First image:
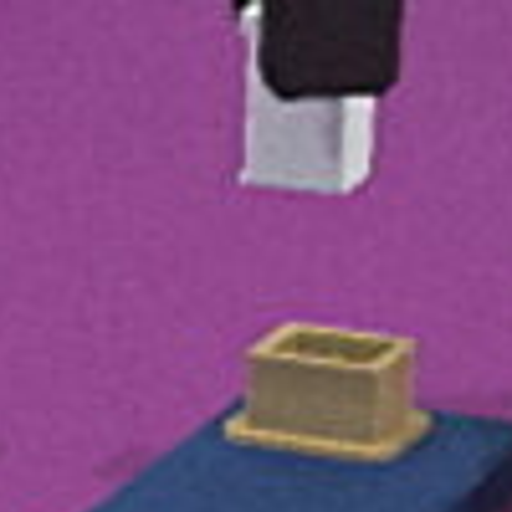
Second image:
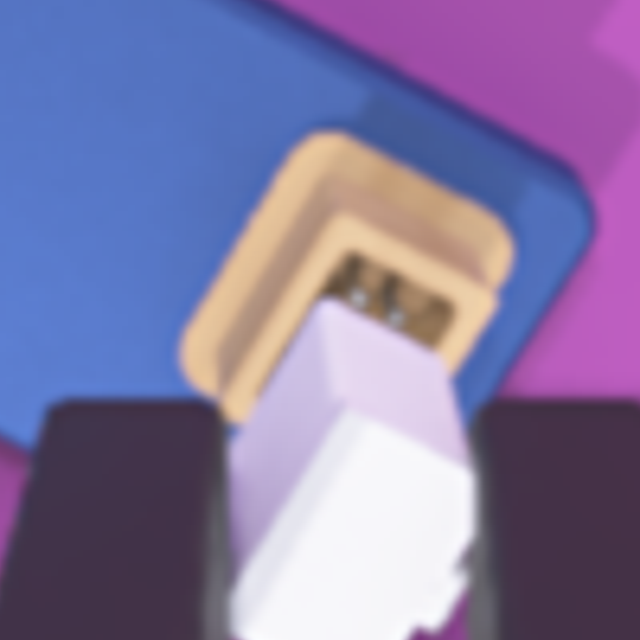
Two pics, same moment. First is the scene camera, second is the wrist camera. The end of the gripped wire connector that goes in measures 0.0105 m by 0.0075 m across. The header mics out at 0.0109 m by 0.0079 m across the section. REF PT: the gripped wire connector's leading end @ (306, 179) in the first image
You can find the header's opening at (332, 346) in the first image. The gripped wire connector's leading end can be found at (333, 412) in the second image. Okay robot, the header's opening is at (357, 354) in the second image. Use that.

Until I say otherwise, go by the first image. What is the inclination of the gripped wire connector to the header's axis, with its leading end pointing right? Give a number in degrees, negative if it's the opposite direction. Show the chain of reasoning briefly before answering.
Leading end at (306, 179)
10 mm back along its center line: (311, 81)
If it were straight, that would be at (312, 80)
The difference has a component of 1.1 px left
At about 10.41 px/mm, that's 1.1 / 10.41 = 0.1 mm
Its tail end leans asin(0.1 / 10) = 1° that way, so its leading end points right
Final answer: 1
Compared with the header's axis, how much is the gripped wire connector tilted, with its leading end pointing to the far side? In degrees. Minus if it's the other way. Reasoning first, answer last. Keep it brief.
If it were straight, the gripped wire connector would be seen about 74° from end-on
It's seen about 72° from end-on
Its tail end leans 74 - 72 = 2° to the near side, so its leading end points to the far side
Final answer: 2
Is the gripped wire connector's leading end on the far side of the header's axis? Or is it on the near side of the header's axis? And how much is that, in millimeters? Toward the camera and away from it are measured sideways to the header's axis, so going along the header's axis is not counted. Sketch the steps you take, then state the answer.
The first image: leading end at (306, 179), header at (332, 346)
The second image: leading end at (333, 412), header at (357, 354)
Let g be the gap along the axis, d the offset away from the first image's camera, and s the offset to the right in the first image
s ≈ -3.7 mm
In the first image it looks 16.3 mm out along the axis: 0.95 g + 0.31 d = 16.3
In the second image it looks -1.8 mm across the axis (right is positive): 0.93 d - 0.38 s = -1.8
Solving: g = 18.3 mm, d = -3.4 mm
Final answer: 3.4 mm to the near side
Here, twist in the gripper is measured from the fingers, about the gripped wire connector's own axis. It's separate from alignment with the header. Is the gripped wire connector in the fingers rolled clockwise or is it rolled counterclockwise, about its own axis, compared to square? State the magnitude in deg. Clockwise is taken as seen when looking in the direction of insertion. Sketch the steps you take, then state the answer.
Across its leading end, its midline runs from (256, 173) to (356, 185)
Square in the fingers, that would run from (252, 182) to (359, 177)
So it's rolled about 30° clockwise
Final answer: 30 degrees clockwise
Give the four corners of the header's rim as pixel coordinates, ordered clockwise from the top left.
(266, 350), (296, 328), (398, 342), (369, 365)
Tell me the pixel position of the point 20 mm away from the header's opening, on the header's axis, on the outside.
(345, 153)
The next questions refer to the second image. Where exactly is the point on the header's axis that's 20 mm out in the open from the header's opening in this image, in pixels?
(391, 500)
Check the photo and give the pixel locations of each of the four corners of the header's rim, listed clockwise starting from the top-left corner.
(345, 244), (464, 306), (368, 460), (250, 400)
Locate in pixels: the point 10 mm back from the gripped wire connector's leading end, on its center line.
(346, 492)
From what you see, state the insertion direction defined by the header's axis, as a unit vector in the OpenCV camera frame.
[-0.08, -0.39, 0.92]
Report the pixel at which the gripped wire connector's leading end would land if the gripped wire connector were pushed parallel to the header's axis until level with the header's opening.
(308, 286)
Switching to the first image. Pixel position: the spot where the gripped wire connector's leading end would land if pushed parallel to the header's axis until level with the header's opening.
(294, 356)
